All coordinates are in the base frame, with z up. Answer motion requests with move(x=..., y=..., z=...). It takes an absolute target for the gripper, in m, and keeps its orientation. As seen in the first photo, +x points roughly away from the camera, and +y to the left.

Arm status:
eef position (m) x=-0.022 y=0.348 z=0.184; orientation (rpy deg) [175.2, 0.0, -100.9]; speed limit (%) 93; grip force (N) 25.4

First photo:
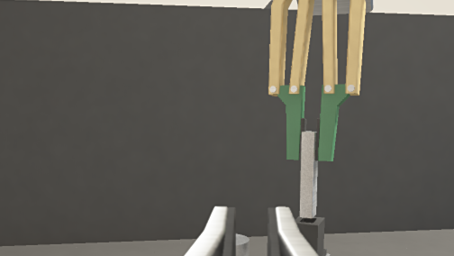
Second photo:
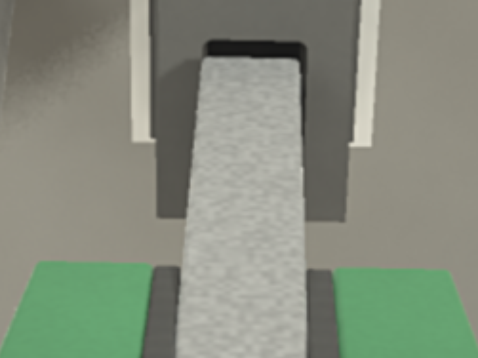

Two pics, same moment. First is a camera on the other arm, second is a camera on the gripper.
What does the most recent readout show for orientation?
[175.2, 0.0, -100.9]

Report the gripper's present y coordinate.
0.348
